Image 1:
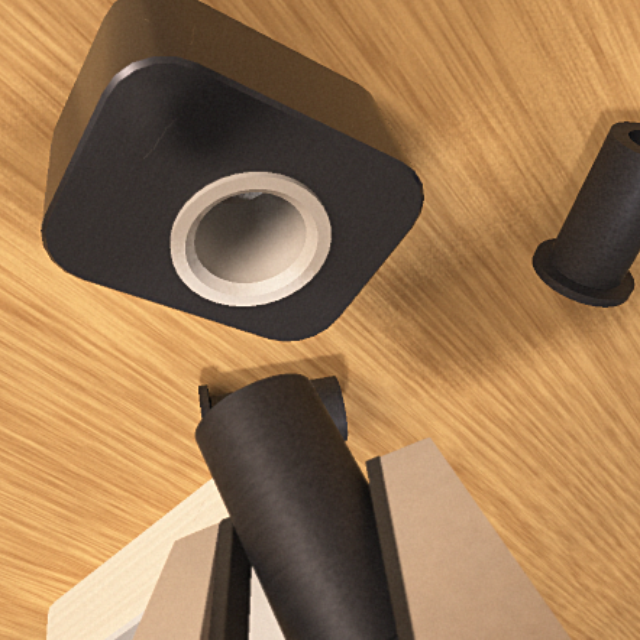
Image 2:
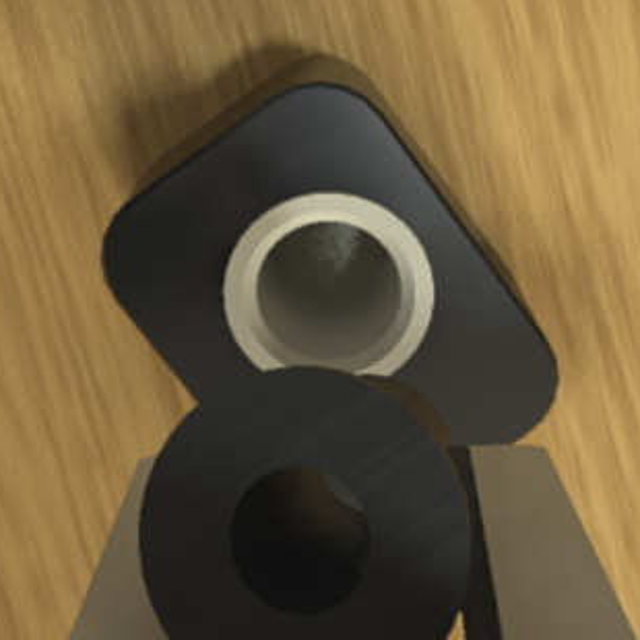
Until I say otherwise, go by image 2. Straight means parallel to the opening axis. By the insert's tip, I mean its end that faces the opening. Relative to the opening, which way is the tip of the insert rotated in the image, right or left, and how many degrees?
Right, 9 degrees
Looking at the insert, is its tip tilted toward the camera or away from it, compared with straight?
away
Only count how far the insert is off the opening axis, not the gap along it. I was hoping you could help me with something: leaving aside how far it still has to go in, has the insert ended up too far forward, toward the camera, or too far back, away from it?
back
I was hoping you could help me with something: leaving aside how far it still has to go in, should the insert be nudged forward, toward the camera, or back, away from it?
forward
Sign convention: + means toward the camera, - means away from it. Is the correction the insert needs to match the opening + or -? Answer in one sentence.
The correction is +.
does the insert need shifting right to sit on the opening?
no
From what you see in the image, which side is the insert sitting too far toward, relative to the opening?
The right
